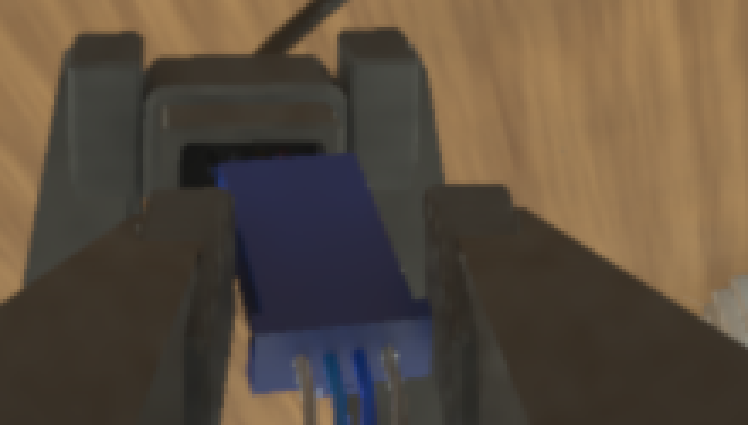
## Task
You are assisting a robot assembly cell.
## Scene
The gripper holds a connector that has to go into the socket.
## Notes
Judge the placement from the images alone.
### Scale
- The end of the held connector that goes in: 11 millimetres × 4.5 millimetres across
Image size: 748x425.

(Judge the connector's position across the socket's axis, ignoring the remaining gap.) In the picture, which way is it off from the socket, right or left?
right
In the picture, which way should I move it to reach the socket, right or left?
left
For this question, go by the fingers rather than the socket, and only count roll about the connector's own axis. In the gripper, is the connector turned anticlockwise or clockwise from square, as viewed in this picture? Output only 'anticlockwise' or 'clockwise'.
clockwise
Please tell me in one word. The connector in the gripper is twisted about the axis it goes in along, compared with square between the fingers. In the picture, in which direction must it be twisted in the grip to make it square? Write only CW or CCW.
CCW
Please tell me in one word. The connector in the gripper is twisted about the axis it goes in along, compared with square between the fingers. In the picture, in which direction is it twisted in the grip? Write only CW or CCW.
CW
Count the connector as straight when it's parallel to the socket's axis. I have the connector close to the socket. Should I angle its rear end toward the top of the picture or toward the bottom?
Top
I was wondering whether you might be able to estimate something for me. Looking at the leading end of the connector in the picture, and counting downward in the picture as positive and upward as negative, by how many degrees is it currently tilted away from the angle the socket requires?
-23°
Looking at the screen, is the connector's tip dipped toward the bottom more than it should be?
No
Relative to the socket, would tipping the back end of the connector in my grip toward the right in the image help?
No
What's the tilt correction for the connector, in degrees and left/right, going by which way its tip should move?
7° right
